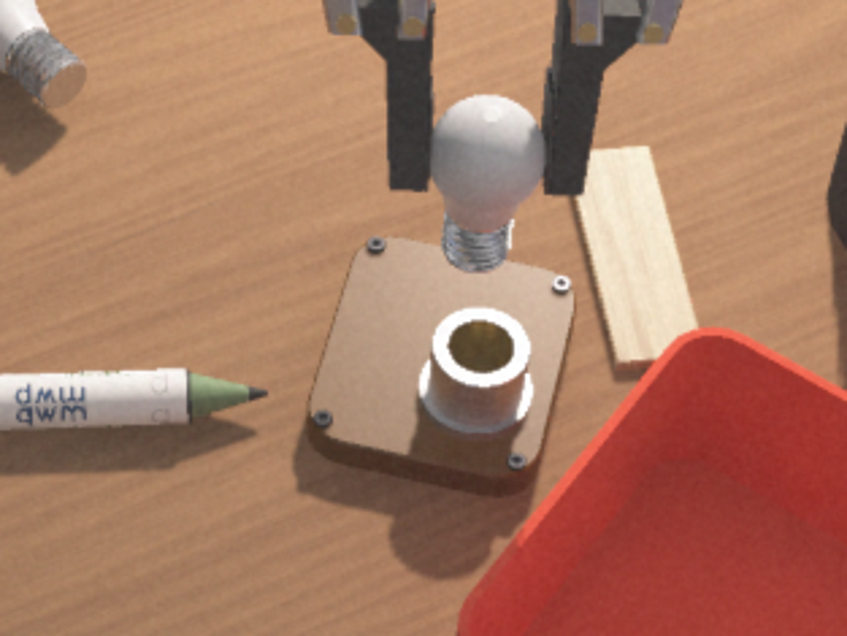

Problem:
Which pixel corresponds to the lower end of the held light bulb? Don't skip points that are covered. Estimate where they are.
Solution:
(474, 248)

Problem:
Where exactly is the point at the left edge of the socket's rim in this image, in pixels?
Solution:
(447, 342)

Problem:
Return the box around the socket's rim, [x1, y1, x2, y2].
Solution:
[447, 319, 515, 374]

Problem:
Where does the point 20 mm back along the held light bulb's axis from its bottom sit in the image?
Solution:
(481, 196)

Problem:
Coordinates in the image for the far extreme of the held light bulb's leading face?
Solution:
(478, 224)

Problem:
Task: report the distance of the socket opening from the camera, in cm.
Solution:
69.0 cm

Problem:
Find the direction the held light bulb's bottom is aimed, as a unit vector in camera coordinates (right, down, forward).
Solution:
[-0.06, 0.57, 0.82]

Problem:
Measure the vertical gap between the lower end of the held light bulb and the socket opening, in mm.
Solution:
35

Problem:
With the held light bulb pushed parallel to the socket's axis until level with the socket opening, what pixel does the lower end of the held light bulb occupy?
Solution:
(464, 335)

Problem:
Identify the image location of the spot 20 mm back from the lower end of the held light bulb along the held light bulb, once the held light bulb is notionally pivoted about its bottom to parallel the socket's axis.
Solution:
(481, 196)

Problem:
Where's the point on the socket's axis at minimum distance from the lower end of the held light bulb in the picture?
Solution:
(492, 259)

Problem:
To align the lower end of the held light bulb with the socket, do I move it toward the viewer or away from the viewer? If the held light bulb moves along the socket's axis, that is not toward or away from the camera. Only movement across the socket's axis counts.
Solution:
Toward
